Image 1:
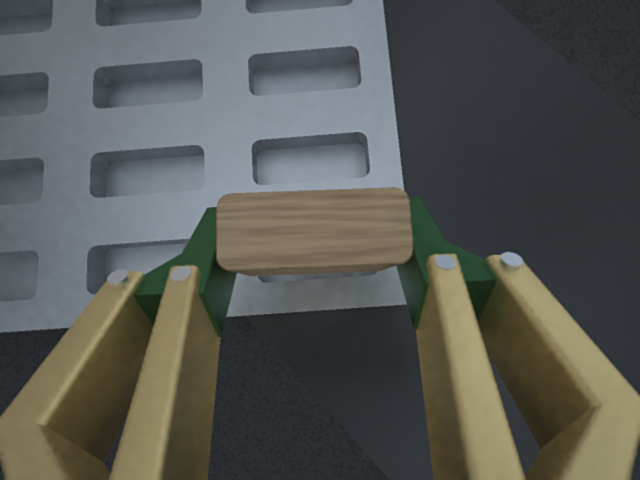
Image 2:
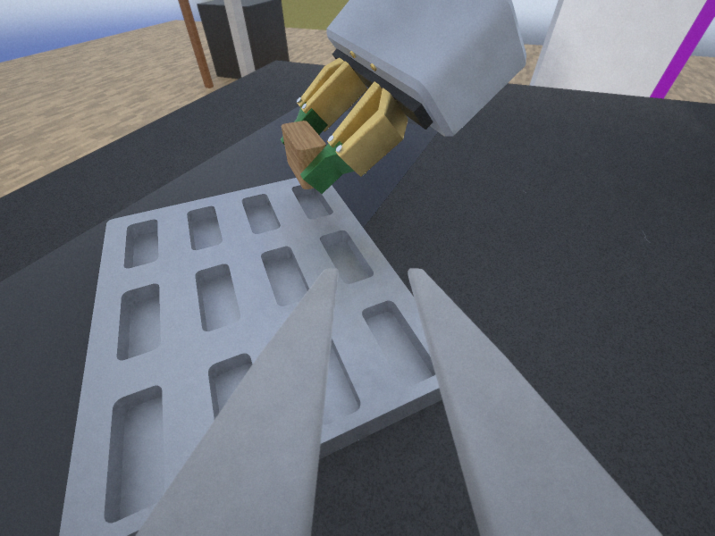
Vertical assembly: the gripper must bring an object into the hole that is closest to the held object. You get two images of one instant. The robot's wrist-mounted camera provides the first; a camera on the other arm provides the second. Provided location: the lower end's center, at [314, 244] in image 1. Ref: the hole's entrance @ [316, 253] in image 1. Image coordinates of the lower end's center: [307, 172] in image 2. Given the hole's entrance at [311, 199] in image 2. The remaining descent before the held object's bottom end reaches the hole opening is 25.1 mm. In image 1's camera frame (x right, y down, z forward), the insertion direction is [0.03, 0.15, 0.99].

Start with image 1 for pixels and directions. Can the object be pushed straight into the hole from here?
No. Swing the object's top 2° left, pivoting on its lower end. Then slide it straight in.
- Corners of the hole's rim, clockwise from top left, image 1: [255, 233], [375, 224], [380, 274], [257, 283]
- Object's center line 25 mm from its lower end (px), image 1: [314, 230]
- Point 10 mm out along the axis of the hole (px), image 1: [316, 250]
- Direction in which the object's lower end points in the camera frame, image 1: [-0.01, 0.15, 0.99]
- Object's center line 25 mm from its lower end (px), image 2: [303, 139]
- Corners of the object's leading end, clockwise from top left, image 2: [286, 161], [310, 156], [330, 184], [303, 190]
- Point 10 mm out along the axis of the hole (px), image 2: [310, 189]
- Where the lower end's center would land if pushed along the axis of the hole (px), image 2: [311, 199]
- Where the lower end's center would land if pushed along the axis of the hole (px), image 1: [316, 253]
